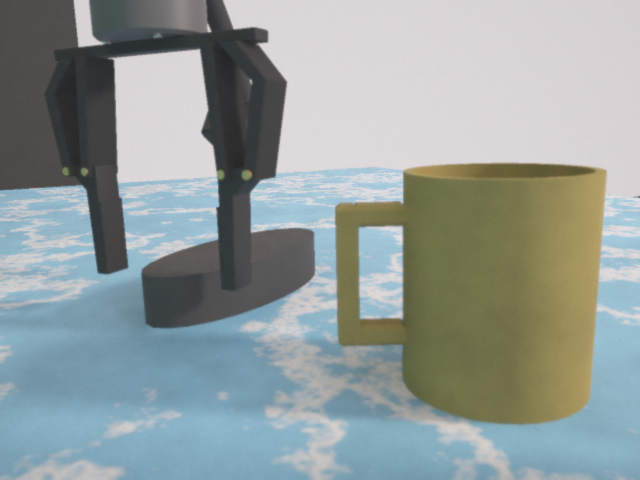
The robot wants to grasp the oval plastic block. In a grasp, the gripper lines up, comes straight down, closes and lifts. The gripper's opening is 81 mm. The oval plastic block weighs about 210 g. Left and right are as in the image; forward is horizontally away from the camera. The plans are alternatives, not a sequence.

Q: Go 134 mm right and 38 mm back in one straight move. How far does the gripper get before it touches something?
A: About 16 mm

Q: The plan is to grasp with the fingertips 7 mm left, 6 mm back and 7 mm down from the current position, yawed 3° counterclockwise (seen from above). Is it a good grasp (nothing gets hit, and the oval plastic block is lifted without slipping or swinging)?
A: No

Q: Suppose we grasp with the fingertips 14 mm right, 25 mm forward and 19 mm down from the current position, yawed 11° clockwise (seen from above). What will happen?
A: It's held firmly, and lifts cleanly.

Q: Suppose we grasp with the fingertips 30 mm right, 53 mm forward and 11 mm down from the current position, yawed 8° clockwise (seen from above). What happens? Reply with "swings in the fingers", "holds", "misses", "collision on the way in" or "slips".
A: holds

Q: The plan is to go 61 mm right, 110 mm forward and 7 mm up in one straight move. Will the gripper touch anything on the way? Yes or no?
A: No

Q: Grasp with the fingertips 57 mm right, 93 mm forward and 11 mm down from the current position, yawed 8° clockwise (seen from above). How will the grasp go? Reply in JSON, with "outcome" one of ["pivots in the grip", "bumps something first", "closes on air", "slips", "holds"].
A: {"outcome": "holds"}

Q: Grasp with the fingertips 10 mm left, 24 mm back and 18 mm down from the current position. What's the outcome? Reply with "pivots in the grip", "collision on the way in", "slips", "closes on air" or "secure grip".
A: closes on air

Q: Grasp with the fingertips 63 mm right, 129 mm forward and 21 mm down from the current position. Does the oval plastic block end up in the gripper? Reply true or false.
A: false

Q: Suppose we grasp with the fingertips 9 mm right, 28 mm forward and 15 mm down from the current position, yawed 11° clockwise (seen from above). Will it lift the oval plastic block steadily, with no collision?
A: Yes

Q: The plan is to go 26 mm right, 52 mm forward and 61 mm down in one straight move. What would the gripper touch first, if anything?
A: The table
